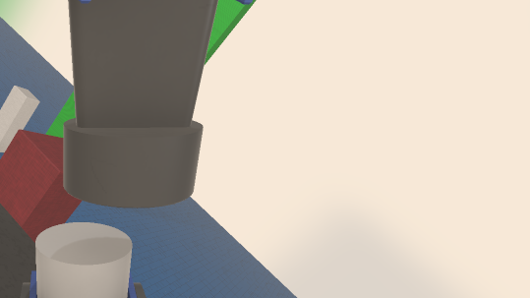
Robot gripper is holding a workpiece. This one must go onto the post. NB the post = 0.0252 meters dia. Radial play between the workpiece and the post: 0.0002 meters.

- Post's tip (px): (83, 241)
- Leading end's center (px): (127, 186)
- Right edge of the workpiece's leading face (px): (192, 188)
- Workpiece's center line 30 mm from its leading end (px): (138, 40)
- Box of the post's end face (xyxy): [35, 222, 132, 264]
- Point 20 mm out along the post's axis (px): (86, 165)
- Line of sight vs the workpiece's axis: 73°
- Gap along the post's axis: 16 mm
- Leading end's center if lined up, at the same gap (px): (85, 181)
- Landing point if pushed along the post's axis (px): (121, 247)
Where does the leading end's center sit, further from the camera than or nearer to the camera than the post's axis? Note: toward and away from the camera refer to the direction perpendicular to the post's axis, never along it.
Nearer
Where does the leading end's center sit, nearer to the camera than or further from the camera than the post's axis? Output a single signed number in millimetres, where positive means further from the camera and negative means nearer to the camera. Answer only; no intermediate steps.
-2
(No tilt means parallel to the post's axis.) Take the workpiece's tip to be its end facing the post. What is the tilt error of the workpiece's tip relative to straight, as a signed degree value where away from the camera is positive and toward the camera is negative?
-2°
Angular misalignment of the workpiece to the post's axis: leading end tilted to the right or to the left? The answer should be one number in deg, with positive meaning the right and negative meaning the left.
1
